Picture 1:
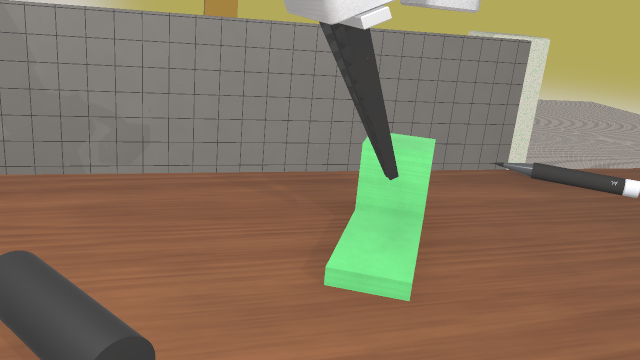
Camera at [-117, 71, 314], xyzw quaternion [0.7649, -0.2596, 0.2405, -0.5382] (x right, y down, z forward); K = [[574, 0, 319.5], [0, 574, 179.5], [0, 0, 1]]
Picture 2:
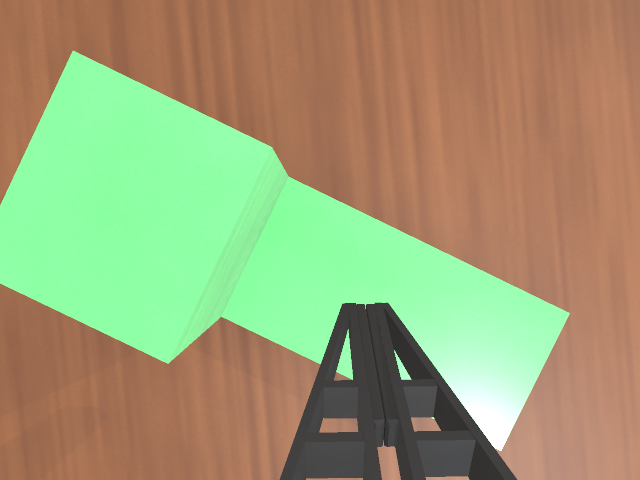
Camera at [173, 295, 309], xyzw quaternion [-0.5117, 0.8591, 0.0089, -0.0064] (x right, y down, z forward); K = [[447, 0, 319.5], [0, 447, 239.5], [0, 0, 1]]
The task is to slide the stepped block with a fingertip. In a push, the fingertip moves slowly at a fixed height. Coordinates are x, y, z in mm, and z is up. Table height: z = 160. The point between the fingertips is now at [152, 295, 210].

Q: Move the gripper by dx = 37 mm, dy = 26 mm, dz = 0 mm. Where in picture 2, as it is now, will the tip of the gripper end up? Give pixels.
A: [181, 224]

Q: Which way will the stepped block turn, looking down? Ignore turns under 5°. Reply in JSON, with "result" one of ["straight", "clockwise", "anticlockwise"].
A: {"result": "straight"}

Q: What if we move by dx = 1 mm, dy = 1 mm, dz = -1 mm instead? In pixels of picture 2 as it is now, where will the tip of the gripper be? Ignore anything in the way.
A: [356, 311]

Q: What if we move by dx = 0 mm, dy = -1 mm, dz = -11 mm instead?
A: [363, 303]
